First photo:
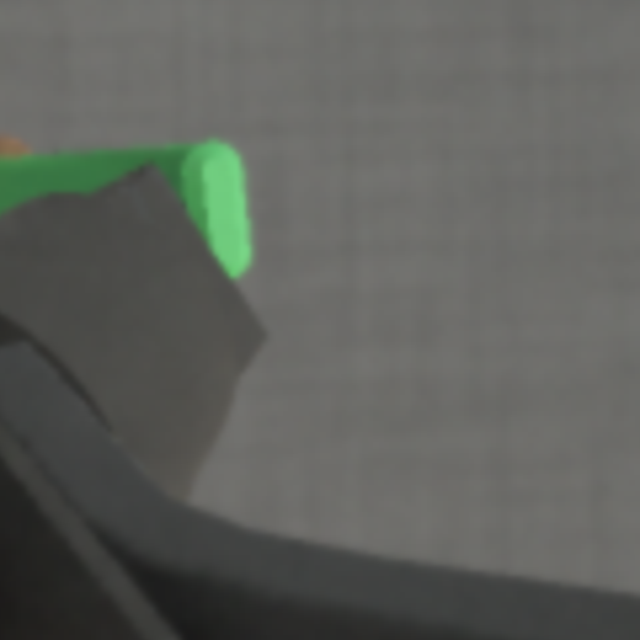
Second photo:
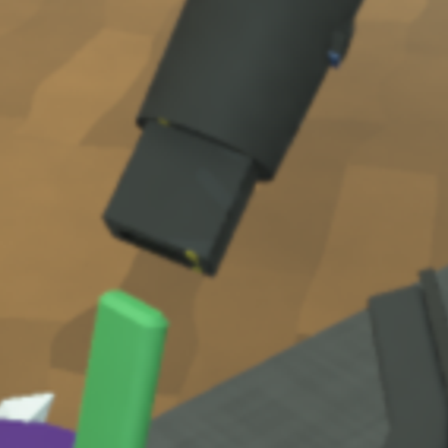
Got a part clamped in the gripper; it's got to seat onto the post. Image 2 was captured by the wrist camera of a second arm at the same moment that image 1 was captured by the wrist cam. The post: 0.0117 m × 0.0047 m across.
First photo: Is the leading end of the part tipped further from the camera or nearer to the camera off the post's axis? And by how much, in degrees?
further, 32 degrees
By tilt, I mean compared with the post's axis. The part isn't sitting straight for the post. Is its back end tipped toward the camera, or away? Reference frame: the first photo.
Toward
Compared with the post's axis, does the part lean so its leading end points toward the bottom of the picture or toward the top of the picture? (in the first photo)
up
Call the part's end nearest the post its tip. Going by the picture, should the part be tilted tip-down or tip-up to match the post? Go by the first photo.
tip-down
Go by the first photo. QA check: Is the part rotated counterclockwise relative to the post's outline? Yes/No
Yes
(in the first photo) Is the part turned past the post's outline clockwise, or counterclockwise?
counterclockwise
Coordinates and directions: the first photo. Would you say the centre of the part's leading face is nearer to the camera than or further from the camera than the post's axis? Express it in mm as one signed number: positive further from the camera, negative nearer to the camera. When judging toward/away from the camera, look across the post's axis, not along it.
-7
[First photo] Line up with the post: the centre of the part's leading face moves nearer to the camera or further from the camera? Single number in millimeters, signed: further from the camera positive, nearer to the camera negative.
7
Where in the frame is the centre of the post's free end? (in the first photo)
(222, 212)
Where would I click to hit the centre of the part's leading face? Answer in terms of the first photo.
(155, 276)
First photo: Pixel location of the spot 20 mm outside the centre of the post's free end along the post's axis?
(341, 213)
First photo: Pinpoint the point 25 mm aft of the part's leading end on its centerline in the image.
(73, 360)
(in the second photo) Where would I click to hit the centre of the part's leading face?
(158, 248)
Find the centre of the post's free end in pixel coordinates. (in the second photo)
(135, 302)
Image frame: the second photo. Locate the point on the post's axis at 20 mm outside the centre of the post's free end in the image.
(159, 165)
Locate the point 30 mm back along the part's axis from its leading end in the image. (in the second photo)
(241, 67)
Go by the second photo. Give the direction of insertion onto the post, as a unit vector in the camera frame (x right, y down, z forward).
[-0.18, 0.95, 0.27]
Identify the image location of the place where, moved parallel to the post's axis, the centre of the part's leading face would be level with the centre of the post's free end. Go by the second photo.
(152, 282)
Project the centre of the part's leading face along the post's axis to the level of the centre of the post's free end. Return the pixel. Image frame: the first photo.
(130, 273)
